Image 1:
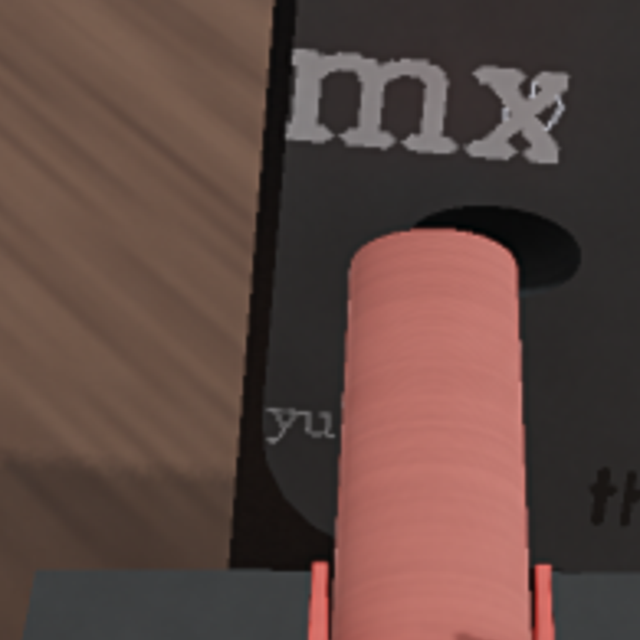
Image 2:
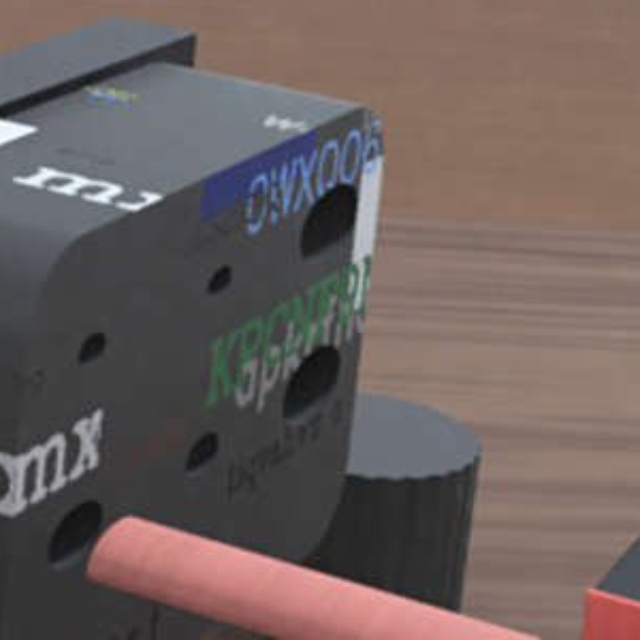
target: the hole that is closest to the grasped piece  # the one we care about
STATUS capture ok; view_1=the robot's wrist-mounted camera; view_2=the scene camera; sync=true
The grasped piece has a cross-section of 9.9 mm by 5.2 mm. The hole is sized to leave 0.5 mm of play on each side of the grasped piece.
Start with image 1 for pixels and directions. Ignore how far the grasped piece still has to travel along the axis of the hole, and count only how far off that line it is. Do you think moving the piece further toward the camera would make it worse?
Yes
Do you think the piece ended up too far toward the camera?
Yes
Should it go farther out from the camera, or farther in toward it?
Farther out from the camera, 2 mm.
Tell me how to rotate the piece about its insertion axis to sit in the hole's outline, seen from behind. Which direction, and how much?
Clockwise, 6 degrees
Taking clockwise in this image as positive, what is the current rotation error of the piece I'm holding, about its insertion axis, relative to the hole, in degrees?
-6°
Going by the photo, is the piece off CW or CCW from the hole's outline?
It's off 6° CCW.
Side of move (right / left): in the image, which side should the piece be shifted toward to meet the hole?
Right
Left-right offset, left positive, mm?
4 mm
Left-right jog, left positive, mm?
-4 mm
